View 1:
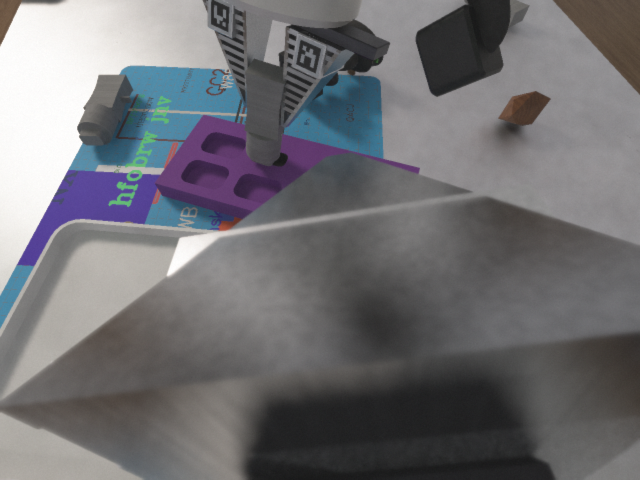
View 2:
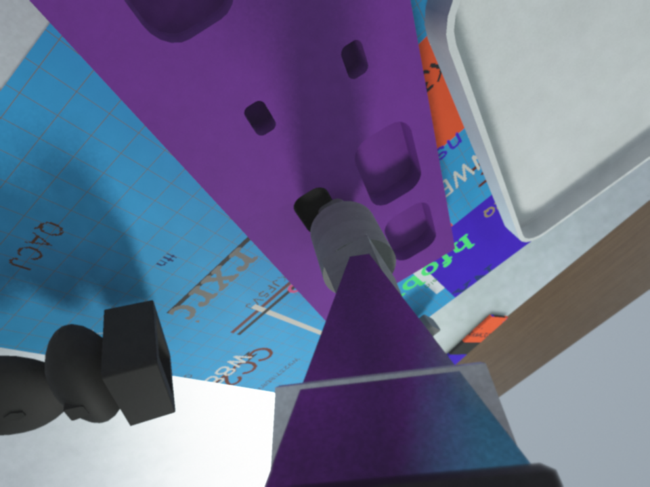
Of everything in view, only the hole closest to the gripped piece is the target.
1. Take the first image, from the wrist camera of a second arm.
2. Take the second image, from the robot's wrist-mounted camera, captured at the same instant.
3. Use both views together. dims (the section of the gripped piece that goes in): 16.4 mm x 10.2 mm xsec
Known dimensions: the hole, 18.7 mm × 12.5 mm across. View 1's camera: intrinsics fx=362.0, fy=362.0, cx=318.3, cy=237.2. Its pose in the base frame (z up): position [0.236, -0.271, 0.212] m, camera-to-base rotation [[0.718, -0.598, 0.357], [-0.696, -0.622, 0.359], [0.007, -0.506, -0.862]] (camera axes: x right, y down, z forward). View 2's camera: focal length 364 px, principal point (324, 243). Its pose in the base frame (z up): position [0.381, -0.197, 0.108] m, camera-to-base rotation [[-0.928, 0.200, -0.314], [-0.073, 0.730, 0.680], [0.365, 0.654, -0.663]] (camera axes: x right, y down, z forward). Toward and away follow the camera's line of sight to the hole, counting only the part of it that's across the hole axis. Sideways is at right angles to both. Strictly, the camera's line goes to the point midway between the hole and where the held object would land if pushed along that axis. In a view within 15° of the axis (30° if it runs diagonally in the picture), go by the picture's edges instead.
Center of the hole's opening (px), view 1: (274, 158)
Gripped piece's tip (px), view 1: (262, 159)
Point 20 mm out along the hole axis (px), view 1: (271, 137)
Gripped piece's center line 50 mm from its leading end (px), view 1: (266, 99)
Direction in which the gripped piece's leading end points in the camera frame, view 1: [-0.18, 0.55, 0.82]
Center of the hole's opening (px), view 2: (317, 211)
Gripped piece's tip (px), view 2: (337, 217)
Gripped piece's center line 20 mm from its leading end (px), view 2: (352, 253)
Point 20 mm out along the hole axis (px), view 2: (339, 249)
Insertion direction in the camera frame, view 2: [-0.36, -0.65, 0.66]
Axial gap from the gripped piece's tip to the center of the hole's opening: 1.6 mm
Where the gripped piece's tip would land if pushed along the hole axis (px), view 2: (336, 215)
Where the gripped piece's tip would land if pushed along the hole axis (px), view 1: (263, 160)

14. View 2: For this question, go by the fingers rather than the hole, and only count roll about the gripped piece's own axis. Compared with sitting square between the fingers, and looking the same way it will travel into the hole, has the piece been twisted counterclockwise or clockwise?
counterclockwise

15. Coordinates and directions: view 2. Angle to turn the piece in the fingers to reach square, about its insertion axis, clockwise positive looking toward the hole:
+18.4°

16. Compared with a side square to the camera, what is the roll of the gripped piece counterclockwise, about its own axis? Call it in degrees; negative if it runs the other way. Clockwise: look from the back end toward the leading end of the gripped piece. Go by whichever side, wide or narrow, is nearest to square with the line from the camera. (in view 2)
9.1

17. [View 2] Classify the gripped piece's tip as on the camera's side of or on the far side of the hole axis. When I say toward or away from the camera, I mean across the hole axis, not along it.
Far side

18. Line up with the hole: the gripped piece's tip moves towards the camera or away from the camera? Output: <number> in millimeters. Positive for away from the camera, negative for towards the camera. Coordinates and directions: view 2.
-6.6

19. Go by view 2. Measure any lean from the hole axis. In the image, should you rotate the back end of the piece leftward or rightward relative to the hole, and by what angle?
Rightward, 6.1°

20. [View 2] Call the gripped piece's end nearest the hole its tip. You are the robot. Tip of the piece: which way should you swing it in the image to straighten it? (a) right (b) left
b

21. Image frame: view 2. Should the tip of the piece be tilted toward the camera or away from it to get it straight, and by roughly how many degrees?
Toward the camera, 8.3°

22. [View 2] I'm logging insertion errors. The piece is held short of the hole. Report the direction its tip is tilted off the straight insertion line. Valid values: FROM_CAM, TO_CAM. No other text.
FROM_CAM
